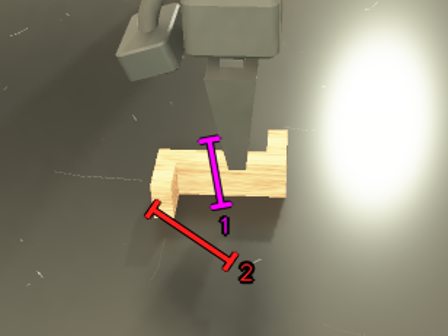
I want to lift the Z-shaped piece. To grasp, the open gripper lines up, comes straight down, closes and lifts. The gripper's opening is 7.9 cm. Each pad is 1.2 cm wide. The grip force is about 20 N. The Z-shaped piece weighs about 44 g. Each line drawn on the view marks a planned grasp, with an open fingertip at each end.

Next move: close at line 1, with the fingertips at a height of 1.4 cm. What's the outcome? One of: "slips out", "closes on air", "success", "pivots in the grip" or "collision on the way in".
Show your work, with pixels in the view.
Open fingertips: [209, 139] and [221, 205]
Way in: clear.
The fingers overlap it by 1.8 cm from their tips.
Width at the pads: 1.7 cm
Once gripped, the pads press on it head-on.
Weight: about 44 g
Center of mass: [222, 173], 0.5 cm horizontally from the middle of where it's gripped
The pads can hold that.
Answer: success
